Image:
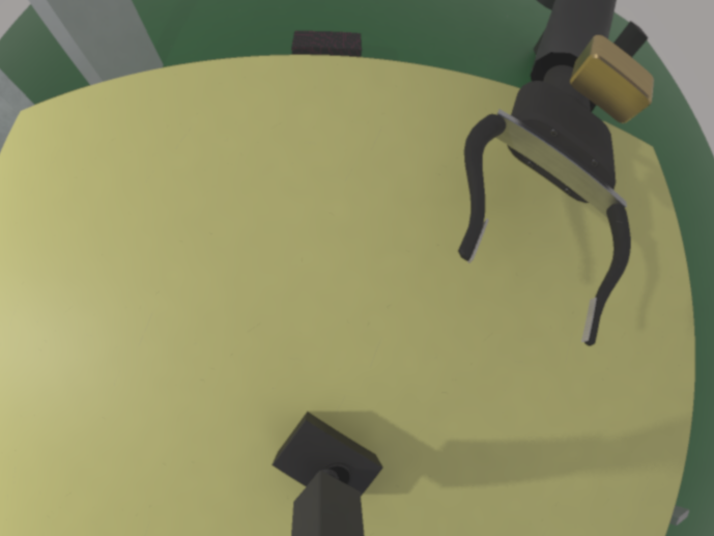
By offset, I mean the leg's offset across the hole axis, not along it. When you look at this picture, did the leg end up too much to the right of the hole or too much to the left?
left
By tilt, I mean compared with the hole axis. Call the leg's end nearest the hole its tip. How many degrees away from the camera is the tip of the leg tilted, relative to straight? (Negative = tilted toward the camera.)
-8°
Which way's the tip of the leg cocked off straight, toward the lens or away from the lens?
Toward
